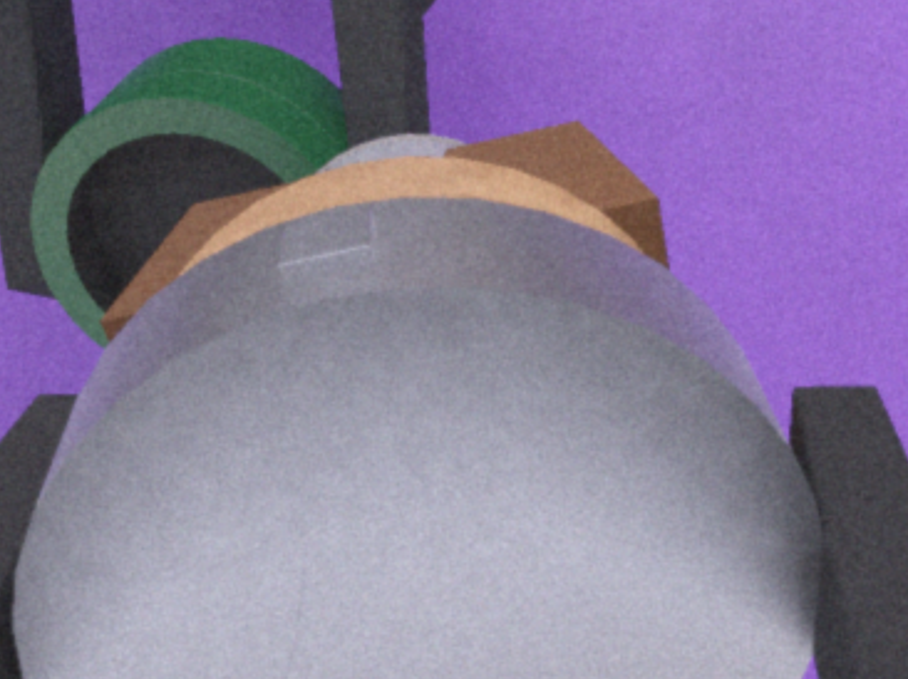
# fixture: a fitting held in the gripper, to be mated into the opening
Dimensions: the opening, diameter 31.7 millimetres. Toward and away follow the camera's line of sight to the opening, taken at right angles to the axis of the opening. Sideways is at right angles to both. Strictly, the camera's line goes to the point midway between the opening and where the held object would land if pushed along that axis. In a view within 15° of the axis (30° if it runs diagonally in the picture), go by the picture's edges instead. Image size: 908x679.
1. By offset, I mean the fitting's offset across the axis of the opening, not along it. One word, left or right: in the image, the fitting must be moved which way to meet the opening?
left

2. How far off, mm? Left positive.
-23.0 mm

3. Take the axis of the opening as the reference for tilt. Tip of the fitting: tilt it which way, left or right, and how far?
8° to the right

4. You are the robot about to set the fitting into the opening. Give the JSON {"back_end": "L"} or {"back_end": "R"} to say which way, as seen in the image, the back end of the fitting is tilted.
{"back_end": "R"}

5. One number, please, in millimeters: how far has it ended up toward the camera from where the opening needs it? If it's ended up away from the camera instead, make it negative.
+17.8 mm

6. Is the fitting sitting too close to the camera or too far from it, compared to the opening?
Too close

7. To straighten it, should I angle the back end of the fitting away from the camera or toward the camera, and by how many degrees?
Away from the camera, 5 degrees

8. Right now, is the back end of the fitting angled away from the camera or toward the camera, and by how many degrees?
Toward the camera, 5 degrees
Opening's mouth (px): [195, 253]
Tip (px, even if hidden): [416, 243]
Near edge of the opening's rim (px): [239, 149]
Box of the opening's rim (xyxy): [66, 133, 321, 362]
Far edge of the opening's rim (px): [155, 348]
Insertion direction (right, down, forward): [0.02, -0.54, 0.84]
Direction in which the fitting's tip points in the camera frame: [-0.14, -0.52, 0.84]
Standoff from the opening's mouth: 5.7 mm
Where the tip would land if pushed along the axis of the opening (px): [423, 222]
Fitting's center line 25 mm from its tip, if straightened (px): [383, 351]
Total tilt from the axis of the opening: 9°
